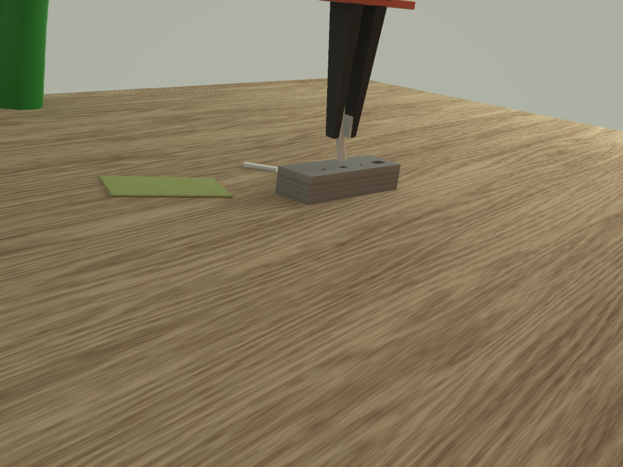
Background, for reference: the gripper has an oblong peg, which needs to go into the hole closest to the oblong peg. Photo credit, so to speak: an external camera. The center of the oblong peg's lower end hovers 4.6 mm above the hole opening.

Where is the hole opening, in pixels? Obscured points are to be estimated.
(343, 166)

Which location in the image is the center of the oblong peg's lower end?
(342, 160)

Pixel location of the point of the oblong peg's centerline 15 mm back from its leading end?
(340, 140)

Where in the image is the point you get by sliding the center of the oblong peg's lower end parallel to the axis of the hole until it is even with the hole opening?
(341, 166)

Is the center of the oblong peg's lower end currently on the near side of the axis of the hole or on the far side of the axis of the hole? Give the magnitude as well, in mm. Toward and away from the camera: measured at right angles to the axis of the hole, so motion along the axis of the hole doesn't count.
Hard to tell from this view: probably between 10.0 mm to the near side and 5.0 mm to the far side. A closer look or another angle would help.

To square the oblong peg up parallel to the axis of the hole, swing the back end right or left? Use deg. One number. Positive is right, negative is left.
+12

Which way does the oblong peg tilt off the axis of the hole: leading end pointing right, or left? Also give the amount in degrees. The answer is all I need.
Right, 12°

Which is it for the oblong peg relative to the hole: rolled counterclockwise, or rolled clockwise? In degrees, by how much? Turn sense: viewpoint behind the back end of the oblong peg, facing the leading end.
Hard to tell from this view: somewhere between 43° clockwise and 3° counterclockwise. I'd look again from closer, or from another side.

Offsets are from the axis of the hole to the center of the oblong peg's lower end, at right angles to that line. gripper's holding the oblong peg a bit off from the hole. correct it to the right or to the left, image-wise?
to the right

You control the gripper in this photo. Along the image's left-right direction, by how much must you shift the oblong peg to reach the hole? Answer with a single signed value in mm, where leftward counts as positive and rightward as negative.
-1.2 mm

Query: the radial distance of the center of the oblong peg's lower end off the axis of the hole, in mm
1.7 mm
